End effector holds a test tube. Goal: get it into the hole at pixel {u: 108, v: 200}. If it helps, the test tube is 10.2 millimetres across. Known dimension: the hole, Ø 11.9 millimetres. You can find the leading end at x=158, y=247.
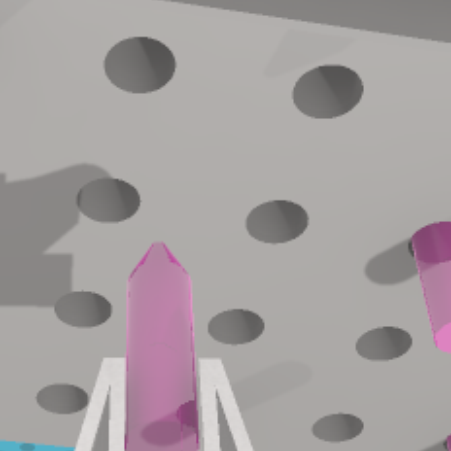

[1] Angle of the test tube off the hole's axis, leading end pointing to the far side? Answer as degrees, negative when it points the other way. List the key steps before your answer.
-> Leading end at x=158, y=247
30 mm back along its center line: x=160, y=383
If it were straight, that would be at x=161, y=399
The difference has a component of 15.3 px to the near side
At about 4.05 px/mm, that's 15.3 / 4.05 = 3.8 mm
Its rear end leans asin(3.8 / 30) = 7° that way, so its leading end points to the far side
Final answer: 7
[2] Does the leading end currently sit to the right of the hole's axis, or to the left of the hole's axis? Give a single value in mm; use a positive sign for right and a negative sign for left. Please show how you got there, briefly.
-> Leading end at x=158, y=247, hole at x=108, y=200
Gap along the axis ≈ 23.6 mm
Pushed straight in, it lands at x=156, y=149
Its miss has a component of 48.0 px right
Scale that way ≈ 5.49 px/mm
Offset = 48.0 / 5.49 = 8.7 mm
Final answer: 8.7
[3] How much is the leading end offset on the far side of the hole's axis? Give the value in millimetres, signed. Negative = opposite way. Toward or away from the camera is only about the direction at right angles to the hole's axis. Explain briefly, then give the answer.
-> Leading end at x=158, y=247, hole at x=108, y=200
Gap along the axis ≈ 23.6 mm
Pushed straight in, it lands at x=156, y=149
Its miss has a component of 51.5 px to the near side
Scale that way ≈ 3.95 px/mm
Offset = 51.5 / 3.95 = 13.0 mm
Final answer: -13.0
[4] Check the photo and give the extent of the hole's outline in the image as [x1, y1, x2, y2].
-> [76, 178, 140, 223]
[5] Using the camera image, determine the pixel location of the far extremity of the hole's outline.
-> x=108, y=223
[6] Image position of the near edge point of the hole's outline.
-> x=108, y=178
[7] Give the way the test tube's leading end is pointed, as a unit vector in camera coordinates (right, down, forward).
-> [0.01, -0.63, 0.78]
